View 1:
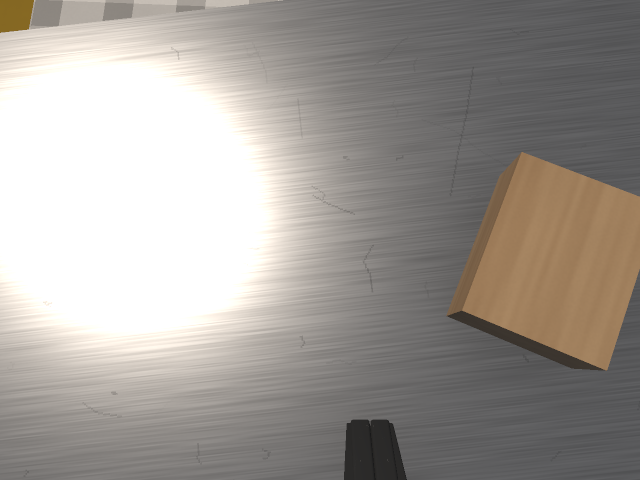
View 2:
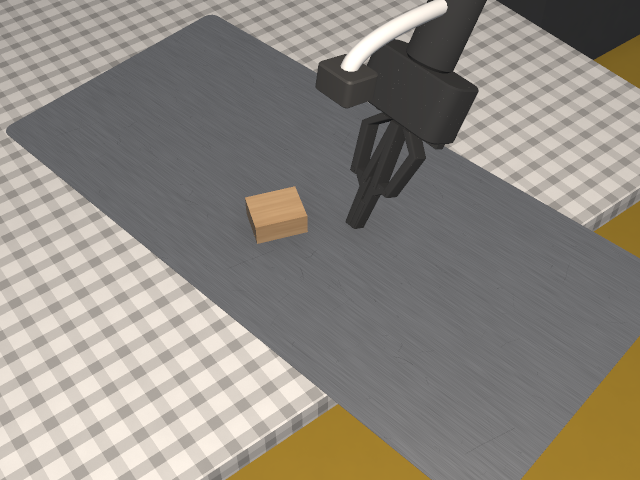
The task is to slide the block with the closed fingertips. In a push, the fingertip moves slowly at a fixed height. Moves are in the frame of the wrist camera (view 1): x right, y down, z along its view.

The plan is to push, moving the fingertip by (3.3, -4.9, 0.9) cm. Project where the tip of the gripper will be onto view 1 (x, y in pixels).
(473, 274)

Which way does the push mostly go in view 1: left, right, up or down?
up

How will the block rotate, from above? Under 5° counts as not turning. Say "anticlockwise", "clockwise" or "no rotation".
clockwise
